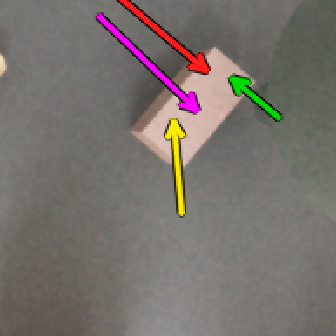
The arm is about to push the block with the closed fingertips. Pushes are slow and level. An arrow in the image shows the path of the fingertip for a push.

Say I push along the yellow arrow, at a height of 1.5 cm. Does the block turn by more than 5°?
Yes
